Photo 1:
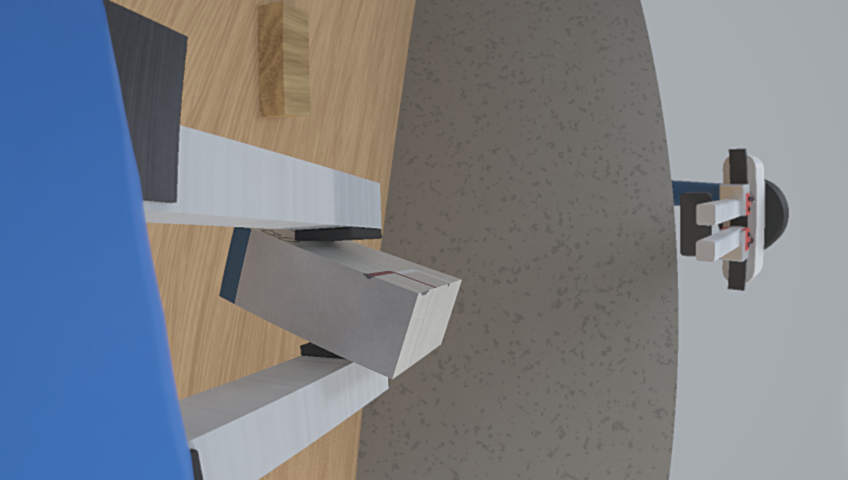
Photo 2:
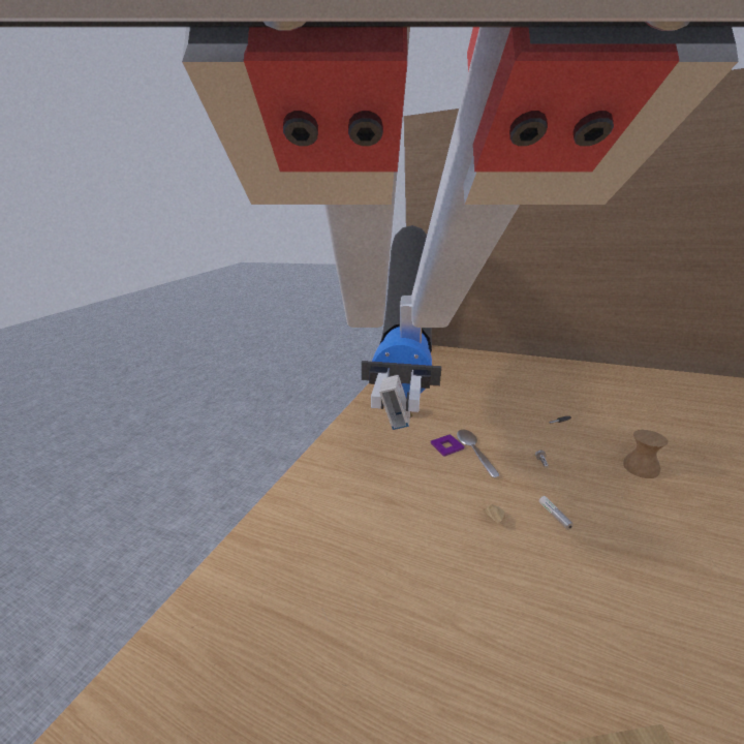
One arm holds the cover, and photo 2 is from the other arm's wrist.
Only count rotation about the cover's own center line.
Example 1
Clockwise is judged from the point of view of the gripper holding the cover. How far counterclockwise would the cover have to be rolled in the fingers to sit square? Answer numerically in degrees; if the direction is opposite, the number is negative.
20

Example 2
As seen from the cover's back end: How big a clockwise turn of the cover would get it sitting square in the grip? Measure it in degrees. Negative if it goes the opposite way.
-20

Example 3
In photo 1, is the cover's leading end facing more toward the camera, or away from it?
away
